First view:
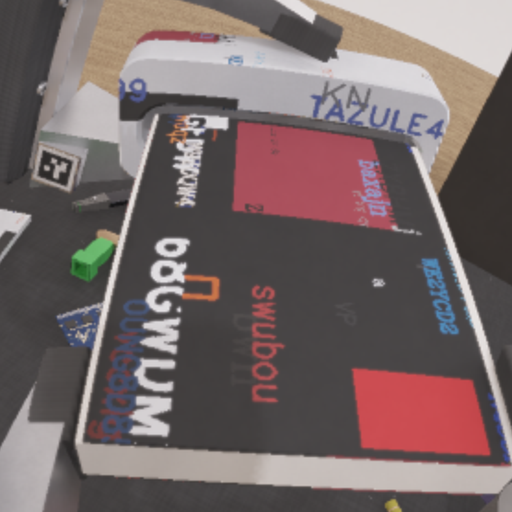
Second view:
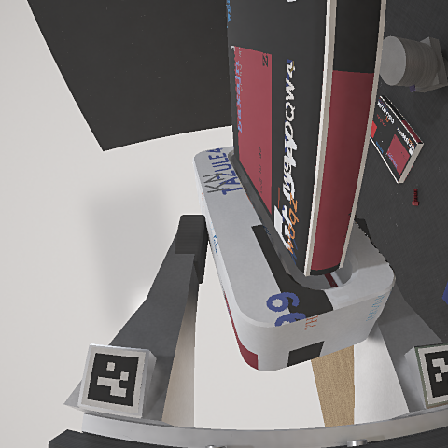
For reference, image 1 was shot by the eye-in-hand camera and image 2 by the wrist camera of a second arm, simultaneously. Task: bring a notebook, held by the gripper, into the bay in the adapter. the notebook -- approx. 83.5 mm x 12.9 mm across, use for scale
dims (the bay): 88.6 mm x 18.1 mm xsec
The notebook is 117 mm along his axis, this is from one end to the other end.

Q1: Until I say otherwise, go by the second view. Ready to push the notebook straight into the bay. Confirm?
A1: Yes. It's lined up and straight, so slide it straight in.

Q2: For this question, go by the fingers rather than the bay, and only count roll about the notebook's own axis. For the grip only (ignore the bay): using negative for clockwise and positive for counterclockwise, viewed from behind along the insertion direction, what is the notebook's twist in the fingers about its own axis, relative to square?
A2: -7°

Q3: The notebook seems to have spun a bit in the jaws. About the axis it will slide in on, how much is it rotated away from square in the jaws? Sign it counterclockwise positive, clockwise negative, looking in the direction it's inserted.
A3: -7°
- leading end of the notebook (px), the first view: [285, 141]
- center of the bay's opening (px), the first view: [282, 143]
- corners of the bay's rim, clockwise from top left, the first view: [141, 106], [424, 141], [407, 186], [140, 155]
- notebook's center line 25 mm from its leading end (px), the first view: [288, 183]
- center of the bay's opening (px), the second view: [277, 194]
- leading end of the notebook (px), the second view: [274, 192]
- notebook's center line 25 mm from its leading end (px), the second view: [275, 126]
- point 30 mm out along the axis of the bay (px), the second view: [279, 113]
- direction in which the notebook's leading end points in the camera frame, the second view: [0.01, 0.71, 0.70]
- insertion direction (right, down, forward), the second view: [0.01, 0.71, 0.71]
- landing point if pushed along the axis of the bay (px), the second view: [274, 193]
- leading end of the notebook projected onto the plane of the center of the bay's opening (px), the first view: [285, 141]

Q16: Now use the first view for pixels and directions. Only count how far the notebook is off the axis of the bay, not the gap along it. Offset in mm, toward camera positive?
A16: 0.7 mm
